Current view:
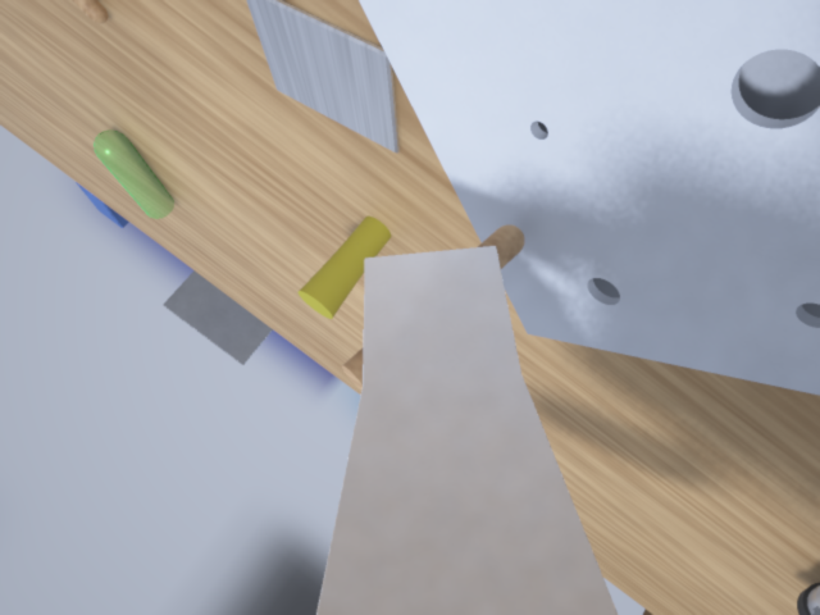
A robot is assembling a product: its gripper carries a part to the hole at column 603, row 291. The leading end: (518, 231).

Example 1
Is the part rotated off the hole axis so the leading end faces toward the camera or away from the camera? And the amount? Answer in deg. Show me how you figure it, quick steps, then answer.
If it were straight, the part would be seen about 54° from end-on
It's seen about 58° from end-on
Its back end leans 58 - 54 = 4° away from the camera, so its leading end points toward the camera
=> toward, 4°
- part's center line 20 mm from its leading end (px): (447, 295)
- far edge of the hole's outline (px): (595, 298)
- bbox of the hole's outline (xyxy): [587, 277, 620, 305]
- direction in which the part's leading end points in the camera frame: [0.72, -0.63, 0.31]
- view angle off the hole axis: 53°
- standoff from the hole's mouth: 1.5 mm
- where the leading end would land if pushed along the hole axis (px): (523, 226)
